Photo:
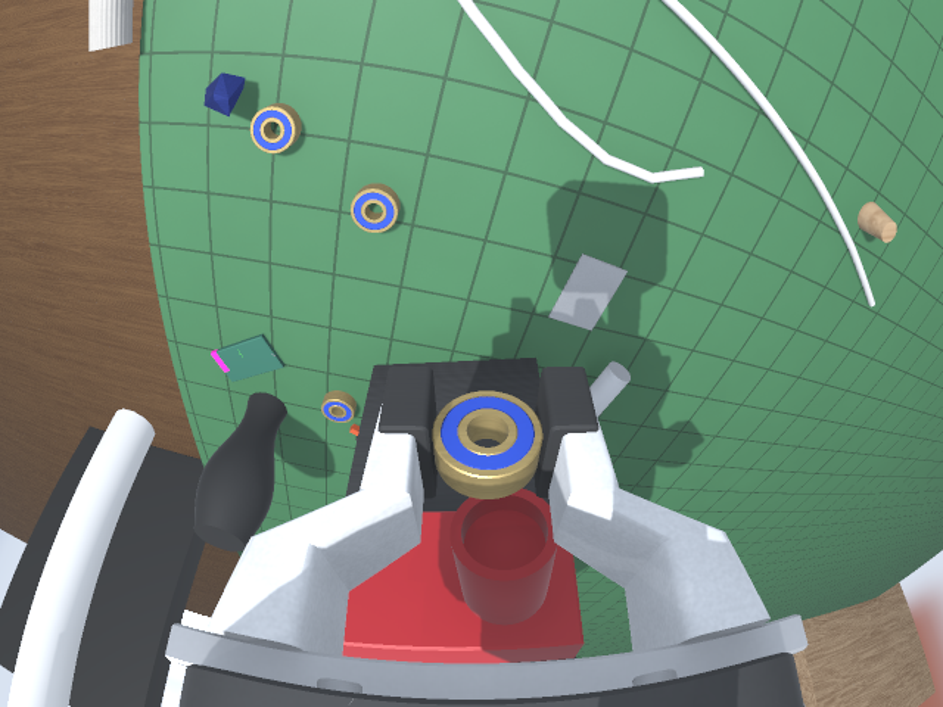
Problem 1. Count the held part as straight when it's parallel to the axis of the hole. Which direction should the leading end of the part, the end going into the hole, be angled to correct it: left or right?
right

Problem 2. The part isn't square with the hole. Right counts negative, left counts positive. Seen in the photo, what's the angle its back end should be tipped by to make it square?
4°

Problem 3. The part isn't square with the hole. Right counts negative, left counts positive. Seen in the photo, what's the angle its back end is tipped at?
-4°

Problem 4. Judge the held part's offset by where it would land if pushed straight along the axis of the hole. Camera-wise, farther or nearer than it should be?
Farther

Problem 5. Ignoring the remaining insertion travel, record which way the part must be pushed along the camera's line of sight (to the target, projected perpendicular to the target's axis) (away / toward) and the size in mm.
Toward, 3 mm

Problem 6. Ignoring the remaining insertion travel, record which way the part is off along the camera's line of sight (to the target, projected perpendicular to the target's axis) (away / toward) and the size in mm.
Away, 3 mm

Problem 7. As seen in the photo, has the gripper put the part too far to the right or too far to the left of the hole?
It has put it too far to the left.

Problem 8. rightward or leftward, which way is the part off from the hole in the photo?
leftward
